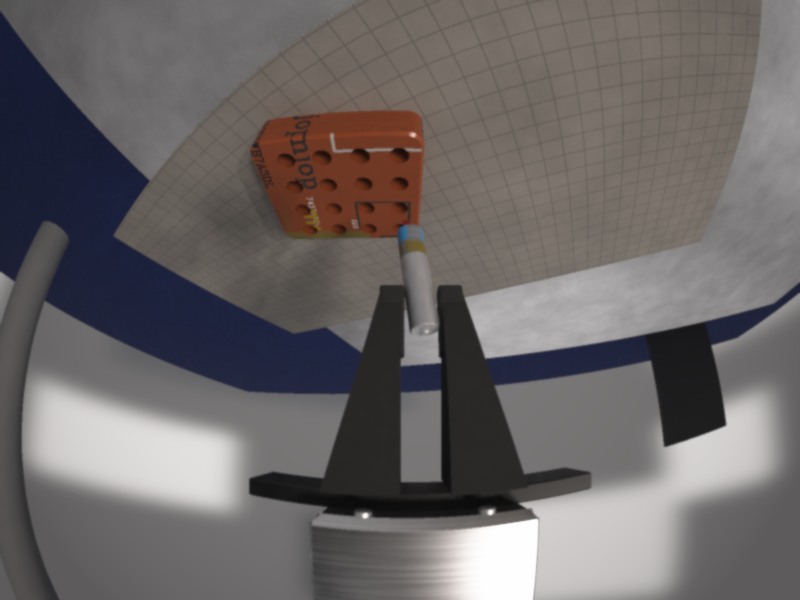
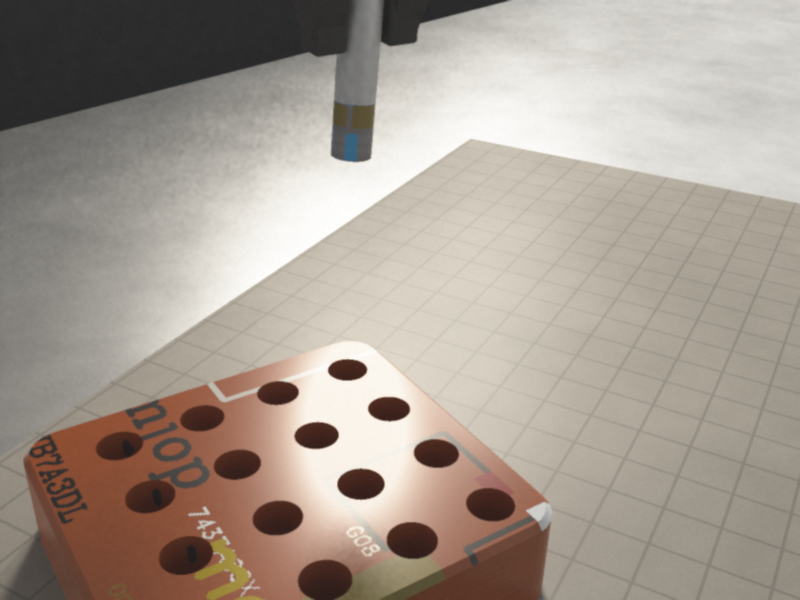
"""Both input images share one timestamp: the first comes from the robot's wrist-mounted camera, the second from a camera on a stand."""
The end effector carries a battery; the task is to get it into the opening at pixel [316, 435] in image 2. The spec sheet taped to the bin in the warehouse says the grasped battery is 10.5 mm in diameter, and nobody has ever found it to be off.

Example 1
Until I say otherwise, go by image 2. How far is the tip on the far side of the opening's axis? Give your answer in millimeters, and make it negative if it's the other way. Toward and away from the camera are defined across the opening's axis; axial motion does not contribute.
37

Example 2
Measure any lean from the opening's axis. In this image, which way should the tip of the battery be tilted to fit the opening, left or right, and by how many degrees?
Right, 4 degrees

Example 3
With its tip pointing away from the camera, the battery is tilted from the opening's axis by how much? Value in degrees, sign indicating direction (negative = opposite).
-6

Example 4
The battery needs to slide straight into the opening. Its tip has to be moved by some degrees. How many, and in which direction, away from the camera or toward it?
6 degrees, away from the camera.

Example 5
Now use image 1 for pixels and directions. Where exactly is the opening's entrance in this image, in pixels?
(363, 184)

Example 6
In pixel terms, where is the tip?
(409, 232)

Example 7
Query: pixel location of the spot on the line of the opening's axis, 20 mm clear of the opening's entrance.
(360, 208)

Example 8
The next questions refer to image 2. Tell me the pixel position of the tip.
(350, 157)

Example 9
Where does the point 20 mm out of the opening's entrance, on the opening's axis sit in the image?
(314, 368)

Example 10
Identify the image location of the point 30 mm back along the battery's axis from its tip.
(359, 36)

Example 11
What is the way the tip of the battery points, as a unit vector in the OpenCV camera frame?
[-0.09, 0.92, 0.39]

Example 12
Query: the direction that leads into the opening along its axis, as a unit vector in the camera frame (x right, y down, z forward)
[-0.02, 0.87, 0.49]

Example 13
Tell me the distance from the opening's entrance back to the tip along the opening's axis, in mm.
60 mm

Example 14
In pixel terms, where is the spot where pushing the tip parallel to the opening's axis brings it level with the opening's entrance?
(351, 353)

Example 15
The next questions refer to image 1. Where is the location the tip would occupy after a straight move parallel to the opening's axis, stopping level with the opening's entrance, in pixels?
(408, 146)

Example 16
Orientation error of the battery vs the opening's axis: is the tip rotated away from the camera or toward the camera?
Away
